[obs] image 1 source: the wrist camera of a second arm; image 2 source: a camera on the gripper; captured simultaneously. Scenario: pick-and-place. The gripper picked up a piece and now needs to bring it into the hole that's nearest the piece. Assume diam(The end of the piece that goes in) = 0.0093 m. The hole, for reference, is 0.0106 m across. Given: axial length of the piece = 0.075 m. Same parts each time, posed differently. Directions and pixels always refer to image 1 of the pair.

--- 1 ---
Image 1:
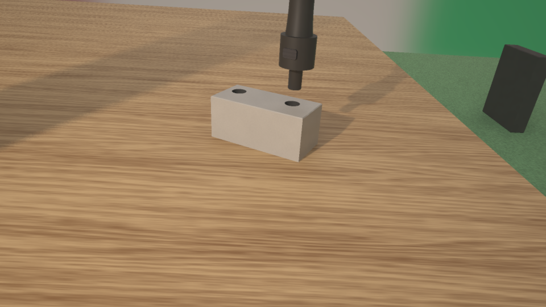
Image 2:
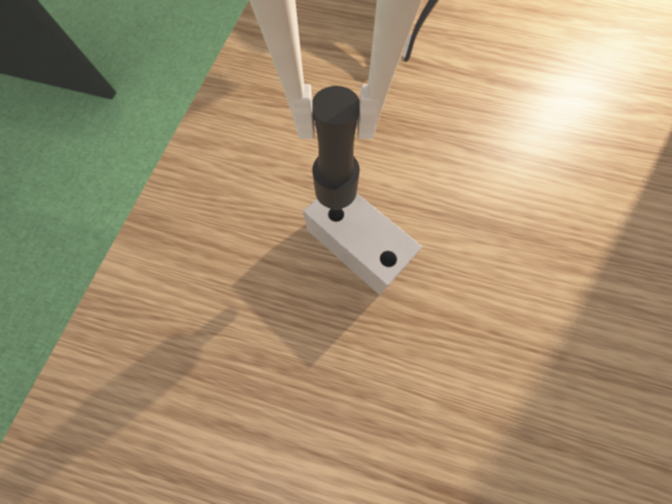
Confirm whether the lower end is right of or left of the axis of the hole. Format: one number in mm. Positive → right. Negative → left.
1
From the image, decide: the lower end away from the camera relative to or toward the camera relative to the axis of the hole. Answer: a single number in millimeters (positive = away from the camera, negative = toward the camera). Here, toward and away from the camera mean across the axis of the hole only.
-1
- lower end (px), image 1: [294, 88]
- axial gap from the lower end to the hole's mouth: 11 mm

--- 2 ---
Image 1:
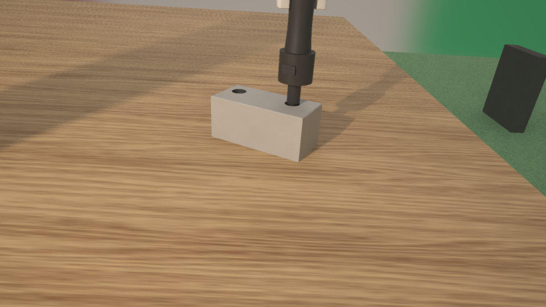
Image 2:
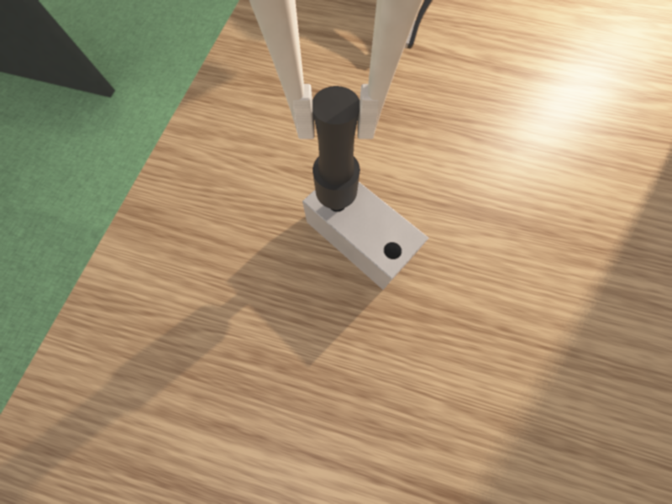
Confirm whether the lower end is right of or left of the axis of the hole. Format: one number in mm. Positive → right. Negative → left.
0
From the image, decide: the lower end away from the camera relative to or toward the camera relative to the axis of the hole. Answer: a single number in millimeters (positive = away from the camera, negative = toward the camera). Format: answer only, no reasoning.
0
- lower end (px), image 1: [293, 102]
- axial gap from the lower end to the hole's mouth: 1 mm

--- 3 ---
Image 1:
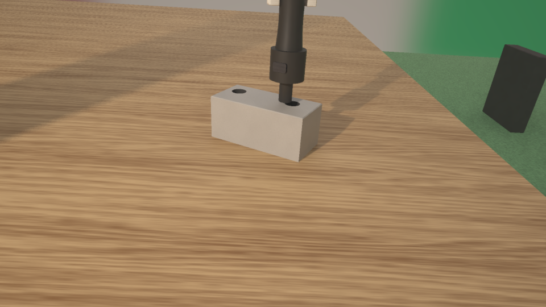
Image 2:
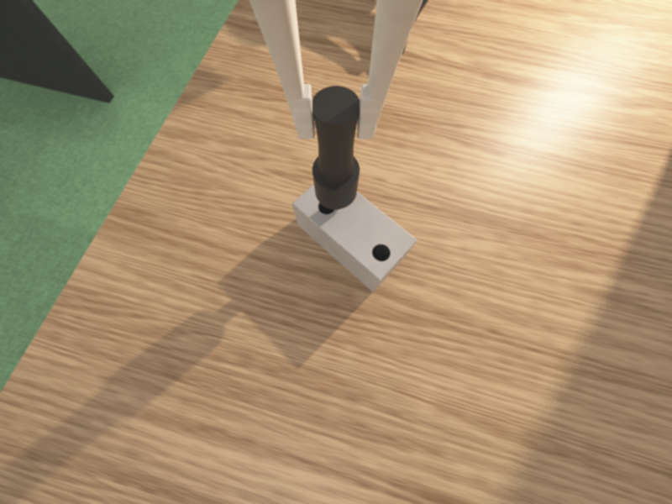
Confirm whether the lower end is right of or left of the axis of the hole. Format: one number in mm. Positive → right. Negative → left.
-5
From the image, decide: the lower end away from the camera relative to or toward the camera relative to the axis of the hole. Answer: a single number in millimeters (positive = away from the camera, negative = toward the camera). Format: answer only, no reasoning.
-3
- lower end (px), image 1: [285, 101]
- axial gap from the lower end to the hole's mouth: 2 mm

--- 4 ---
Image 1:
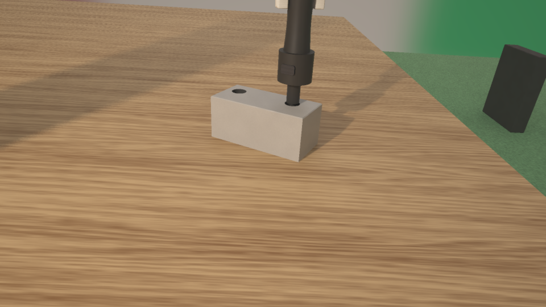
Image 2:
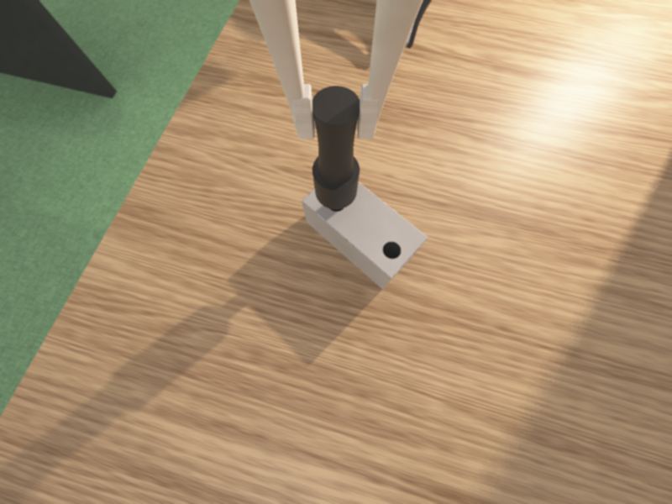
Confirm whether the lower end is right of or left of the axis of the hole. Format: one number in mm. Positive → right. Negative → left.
0
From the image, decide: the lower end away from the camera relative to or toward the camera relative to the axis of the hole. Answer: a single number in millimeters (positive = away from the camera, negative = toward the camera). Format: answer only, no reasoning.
1
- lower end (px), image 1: [292, 102]
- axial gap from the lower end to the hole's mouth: 1 mm
